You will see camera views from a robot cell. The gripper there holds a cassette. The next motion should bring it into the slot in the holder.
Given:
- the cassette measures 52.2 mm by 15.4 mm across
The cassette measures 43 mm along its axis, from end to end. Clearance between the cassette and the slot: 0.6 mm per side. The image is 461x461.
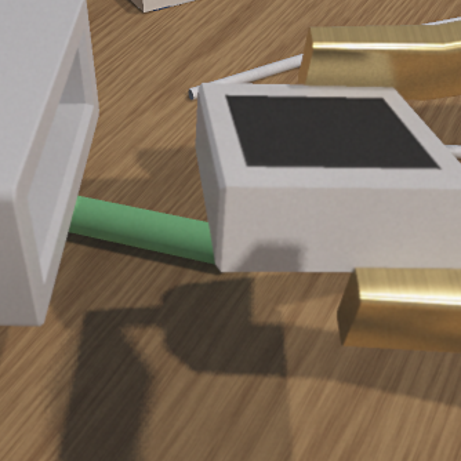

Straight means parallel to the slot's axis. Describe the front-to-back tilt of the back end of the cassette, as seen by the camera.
Leaning away from the camera
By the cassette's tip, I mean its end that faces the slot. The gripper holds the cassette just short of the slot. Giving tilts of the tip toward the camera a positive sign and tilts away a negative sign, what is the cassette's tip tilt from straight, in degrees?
+8°
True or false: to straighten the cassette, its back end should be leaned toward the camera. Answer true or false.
true
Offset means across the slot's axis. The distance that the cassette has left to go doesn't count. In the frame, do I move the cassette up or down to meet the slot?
up
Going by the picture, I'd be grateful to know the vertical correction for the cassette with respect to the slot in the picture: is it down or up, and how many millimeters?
Up, 3.9 mm
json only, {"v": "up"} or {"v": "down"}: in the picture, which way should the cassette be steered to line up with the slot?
{"v": "up"}
